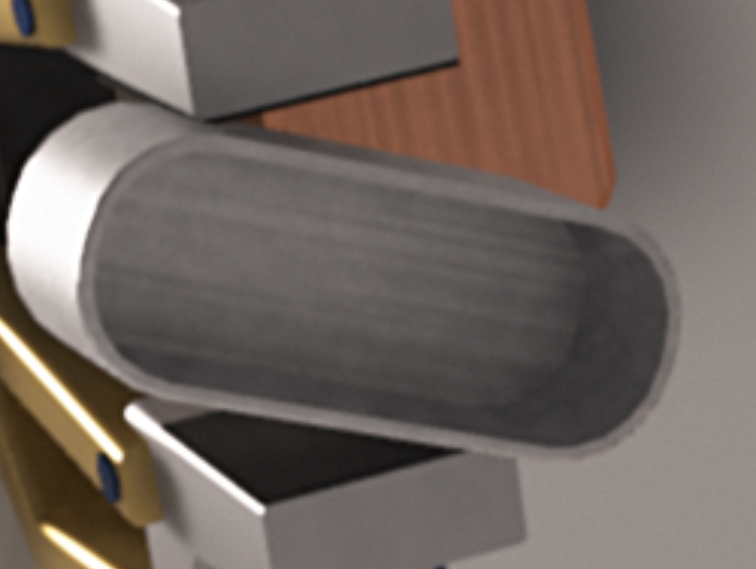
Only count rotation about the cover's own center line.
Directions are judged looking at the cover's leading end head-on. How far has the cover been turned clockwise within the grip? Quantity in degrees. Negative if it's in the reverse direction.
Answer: 24
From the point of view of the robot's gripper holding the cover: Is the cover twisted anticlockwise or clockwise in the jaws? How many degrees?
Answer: Anticlockwise, 24°
